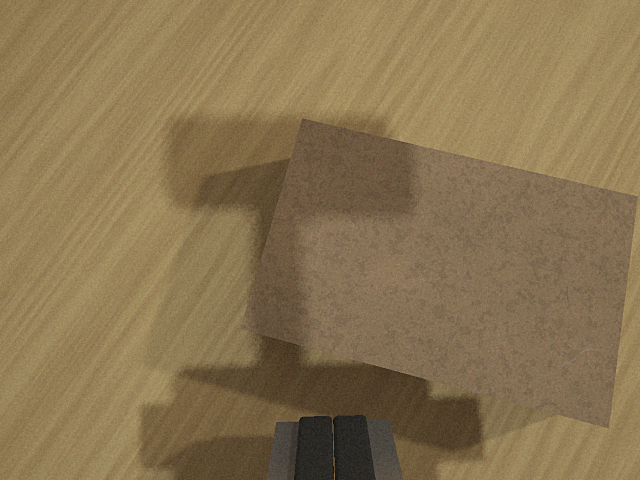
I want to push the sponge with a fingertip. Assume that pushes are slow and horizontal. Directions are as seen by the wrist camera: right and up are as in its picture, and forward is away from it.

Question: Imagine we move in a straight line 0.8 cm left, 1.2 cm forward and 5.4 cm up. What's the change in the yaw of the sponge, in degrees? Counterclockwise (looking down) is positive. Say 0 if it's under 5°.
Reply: -34
